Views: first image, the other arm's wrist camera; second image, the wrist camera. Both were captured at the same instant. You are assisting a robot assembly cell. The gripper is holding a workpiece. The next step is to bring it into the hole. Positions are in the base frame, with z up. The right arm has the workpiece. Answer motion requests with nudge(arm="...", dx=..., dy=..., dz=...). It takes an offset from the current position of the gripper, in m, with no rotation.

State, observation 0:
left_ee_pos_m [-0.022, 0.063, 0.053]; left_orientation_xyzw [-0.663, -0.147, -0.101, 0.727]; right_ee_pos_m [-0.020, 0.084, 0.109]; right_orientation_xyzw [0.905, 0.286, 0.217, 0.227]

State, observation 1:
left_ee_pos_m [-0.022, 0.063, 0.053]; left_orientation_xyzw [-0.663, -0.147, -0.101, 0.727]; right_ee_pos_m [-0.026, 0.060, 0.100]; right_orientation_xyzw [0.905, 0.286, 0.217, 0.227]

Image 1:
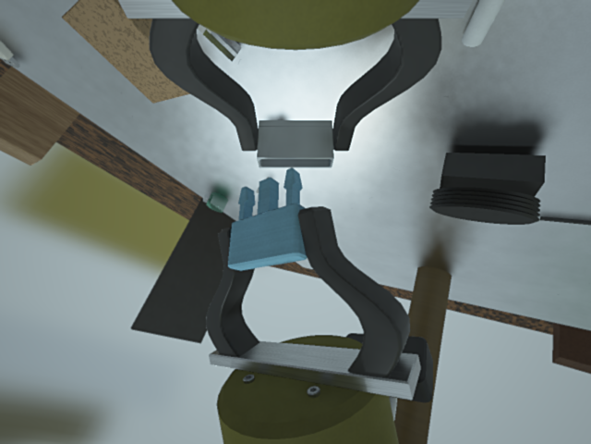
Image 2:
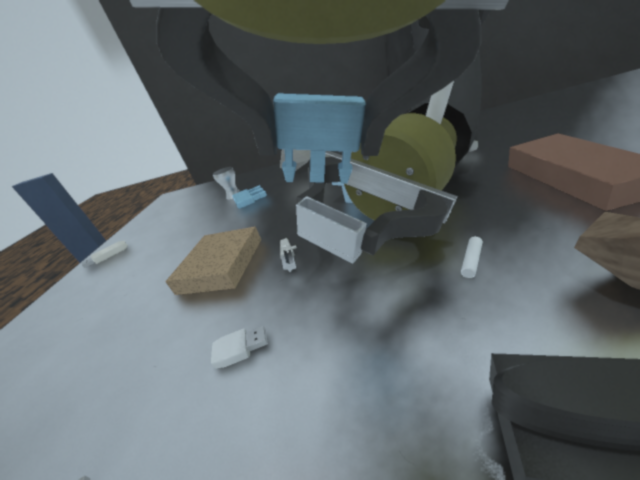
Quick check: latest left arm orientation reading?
[-0.663, -0.147, -0.101, 0.727]
